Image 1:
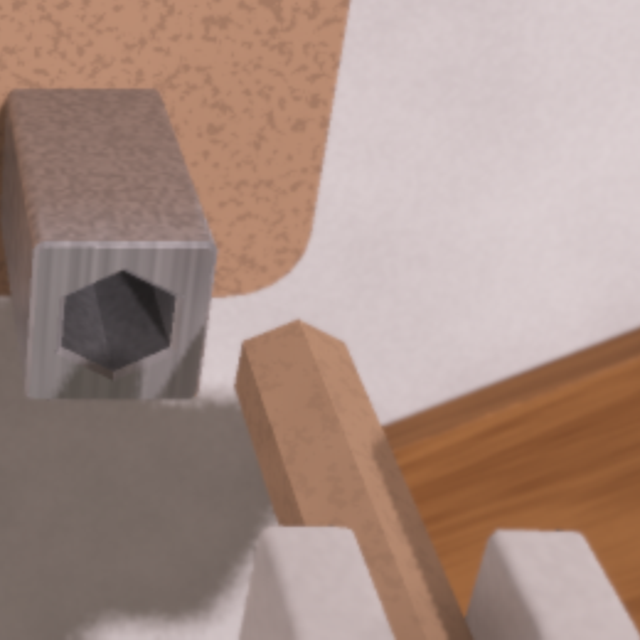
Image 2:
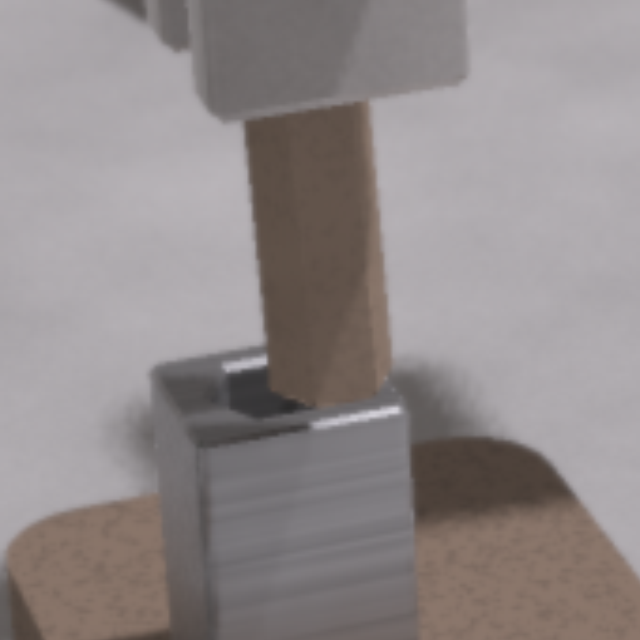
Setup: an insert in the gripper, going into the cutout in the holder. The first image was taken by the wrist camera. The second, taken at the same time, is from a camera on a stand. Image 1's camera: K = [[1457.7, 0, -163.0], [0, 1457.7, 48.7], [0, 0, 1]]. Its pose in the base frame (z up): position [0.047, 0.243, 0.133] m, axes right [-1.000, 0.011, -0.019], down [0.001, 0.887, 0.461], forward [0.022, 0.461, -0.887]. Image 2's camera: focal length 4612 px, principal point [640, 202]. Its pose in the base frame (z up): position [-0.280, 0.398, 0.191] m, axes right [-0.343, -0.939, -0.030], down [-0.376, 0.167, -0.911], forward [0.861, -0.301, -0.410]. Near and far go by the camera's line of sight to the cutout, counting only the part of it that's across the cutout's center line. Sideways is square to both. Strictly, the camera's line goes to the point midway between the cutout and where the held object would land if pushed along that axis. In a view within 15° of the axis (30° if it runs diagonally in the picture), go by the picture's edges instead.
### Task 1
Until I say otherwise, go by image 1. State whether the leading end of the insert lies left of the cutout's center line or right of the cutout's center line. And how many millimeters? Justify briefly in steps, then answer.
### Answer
Tip at [287, 359], cutout at [119, 325]
Gap along the axis ≈ 5.5 mm
Pushed straight in, it lands at [270, 316]
Its miss has a component of 147.1 px right
Scale that way ≈ 12.16 px/mm
Offset = 147.1 / 12.16 = 12.1 mm
So: Right, 12.1 mm
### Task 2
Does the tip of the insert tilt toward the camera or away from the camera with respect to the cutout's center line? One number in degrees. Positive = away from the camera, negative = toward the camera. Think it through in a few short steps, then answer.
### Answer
Tip at [287, 359]
10 mm back along its center line: [321, 450]
If it were straight, that would be at [321, 447]
The difference has a component of 2.8 px away from the camera
At about 10.11 px/mm, that's 2.8 / 10.11 = 0.3 mm
Its rear end leans asin(0.3 / 10) = 2° that way, so its tip points toward the camera
So: -2
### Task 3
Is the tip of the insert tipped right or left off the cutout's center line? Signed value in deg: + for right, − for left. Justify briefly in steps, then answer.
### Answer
Tip at [287, 359]
10 mm back along its center line: [321, 450]
If it were straight, that would be at [321, 447]
The difference has a component of 1.2 px left
At about 13.9 px/mm, that's 1.2 / 13.9 = 0.1 mm
Its rear end leans asin(0.1 / 10) = 1° that way, so its tip points right
So: 1
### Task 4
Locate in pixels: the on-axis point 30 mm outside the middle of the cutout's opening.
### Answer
[188, 613]
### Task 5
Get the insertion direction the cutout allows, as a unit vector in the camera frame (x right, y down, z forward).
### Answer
[0.02, -0.46, 0.89]
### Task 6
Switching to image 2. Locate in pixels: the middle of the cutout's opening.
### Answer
[276, 384]
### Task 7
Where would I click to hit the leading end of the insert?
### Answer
[332, 384]
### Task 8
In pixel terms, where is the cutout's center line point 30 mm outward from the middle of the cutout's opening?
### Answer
[251, 18]
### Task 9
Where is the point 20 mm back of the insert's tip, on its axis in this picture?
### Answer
[308, 134]
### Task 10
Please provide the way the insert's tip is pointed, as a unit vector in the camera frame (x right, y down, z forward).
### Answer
[0.06, 0.91, 0.42]
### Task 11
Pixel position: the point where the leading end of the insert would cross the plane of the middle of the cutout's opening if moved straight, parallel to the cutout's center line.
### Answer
[336, 451]
